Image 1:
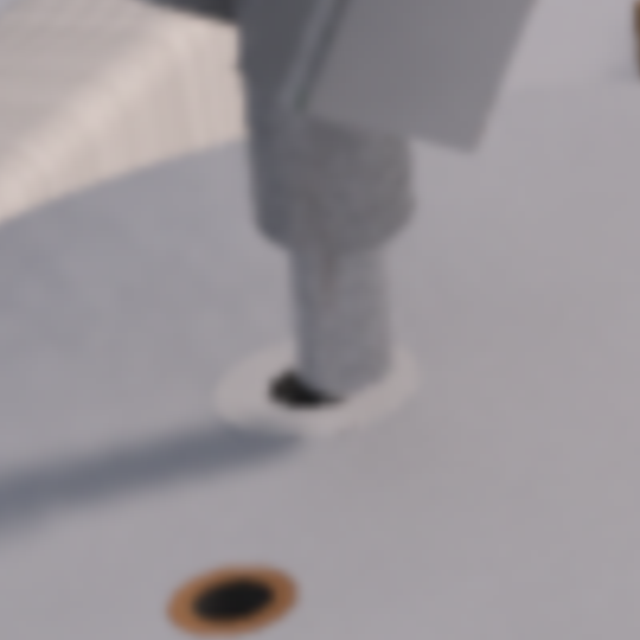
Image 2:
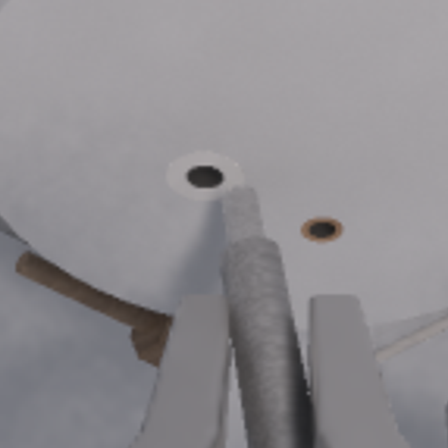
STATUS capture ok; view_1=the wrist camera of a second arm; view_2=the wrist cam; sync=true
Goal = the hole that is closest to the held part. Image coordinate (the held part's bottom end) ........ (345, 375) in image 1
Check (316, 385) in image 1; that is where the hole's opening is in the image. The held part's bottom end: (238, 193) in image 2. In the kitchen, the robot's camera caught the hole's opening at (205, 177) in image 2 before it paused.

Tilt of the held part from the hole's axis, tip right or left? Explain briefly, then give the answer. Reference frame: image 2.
Tip at (238, 193)
30 mm back along its center line: (271, 378)
If it were straight, that would be at (234, 380)
The difference has a component of 37.5 px right
At about 7.76 px/mm, that's 37.5 / 7.76 = 4.8 mm
Its tail end leans asin(4.8 / 30) = 9° that way, so its tip points left
Answer: Left
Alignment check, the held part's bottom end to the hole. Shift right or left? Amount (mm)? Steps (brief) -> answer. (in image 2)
Tip at (238, 193), hole at (205, 177)
Gap along the axis ≈ 2.9 mm
Pushed straight in, it lands at (239, 178)
Its miss has a component of 34.0 px right
Scale that way ≈ 6.66 px/mm
Offset = 34.0 / 6.66 = 5.1 mm
Answer: Left, 5.1 mm
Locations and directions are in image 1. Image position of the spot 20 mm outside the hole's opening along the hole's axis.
(269, 62)
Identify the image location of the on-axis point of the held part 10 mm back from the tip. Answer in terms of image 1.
(334, 225)
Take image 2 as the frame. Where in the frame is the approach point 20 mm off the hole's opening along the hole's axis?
(198, 292)
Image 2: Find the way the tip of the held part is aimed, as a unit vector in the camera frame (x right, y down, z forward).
[-0.16, -0.70, 0.70]
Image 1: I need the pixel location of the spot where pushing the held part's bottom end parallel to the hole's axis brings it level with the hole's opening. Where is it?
(352, 421)
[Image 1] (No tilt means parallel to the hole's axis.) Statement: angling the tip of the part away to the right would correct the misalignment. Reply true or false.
true
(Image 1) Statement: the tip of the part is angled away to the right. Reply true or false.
false
